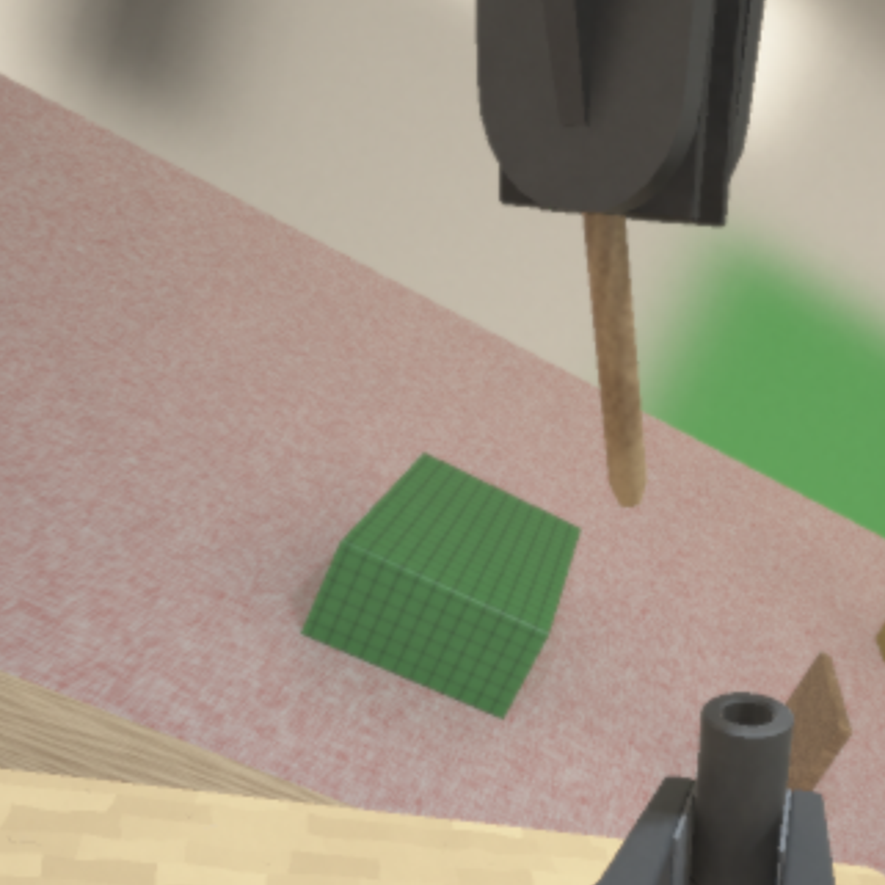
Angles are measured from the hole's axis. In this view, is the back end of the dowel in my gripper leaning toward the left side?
Yes
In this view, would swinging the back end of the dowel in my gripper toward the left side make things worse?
Yes
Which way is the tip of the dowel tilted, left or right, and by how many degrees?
Right, 7 degrees
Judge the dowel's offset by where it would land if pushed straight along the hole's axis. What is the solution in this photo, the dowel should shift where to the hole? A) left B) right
B
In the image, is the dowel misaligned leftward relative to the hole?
Yes
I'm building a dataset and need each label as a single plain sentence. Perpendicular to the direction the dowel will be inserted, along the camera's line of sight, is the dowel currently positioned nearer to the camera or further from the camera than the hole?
It is positioned further from the camera.
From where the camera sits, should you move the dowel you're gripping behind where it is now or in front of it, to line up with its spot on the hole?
In front
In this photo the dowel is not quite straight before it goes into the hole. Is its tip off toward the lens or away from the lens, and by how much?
Away from the lens, 5°
